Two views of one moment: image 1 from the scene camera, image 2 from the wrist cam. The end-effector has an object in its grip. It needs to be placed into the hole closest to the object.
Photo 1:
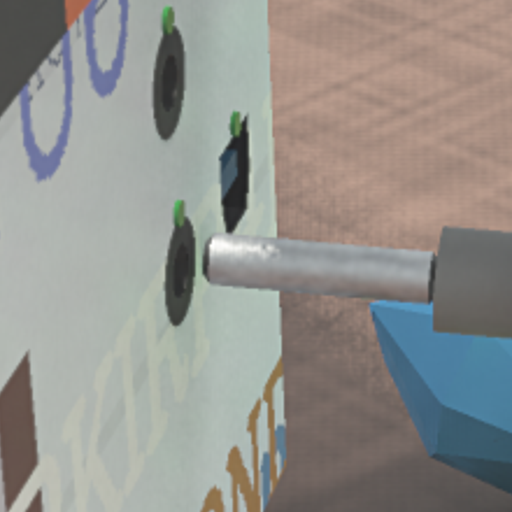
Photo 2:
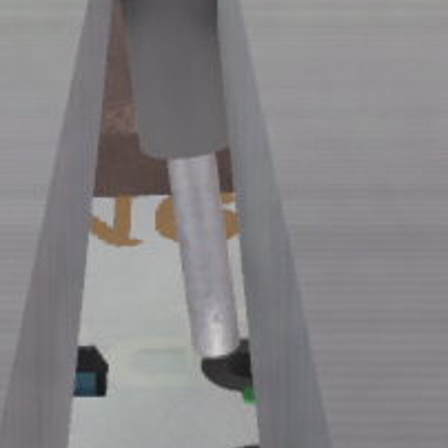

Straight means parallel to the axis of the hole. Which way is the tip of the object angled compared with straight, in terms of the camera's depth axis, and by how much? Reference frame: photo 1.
Toward the camera, 7°
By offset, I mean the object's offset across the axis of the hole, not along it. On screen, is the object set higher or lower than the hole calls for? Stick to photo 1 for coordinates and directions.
higher
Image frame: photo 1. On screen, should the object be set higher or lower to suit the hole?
lower
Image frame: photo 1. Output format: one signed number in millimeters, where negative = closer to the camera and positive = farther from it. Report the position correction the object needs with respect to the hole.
-2
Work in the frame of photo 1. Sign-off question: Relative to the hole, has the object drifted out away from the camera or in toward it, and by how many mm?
Out away from the camera, 2 mm
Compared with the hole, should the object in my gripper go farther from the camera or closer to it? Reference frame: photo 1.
It should go closer to the camera.
